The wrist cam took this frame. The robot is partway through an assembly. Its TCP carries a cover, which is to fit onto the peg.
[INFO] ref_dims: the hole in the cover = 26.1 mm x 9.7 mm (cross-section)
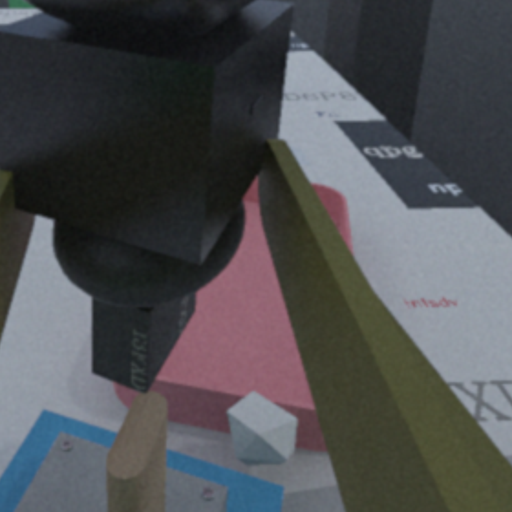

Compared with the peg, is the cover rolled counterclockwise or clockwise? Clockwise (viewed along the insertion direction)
clockwise

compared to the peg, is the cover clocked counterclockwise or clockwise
clockwise
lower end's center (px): (146, 339)

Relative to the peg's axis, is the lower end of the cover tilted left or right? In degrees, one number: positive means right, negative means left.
-2

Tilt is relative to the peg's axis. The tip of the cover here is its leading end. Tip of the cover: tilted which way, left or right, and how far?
2° to the left
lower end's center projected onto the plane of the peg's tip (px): (146, 419)
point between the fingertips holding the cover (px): (148, 167)
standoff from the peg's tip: 24.2 mm

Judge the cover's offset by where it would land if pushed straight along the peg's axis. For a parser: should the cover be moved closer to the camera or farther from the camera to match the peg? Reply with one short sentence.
It should be moved closer to the camera.
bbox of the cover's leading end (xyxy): [89, 293, 196, 396]
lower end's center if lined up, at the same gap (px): (138, 350)

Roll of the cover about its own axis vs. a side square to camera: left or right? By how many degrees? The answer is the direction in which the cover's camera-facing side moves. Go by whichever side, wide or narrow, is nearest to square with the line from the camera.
23° left

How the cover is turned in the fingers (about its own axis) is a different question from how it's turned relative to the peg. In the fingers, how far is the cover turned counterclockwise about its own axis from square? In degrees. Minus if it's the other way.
-25
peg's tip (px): (138, 431)
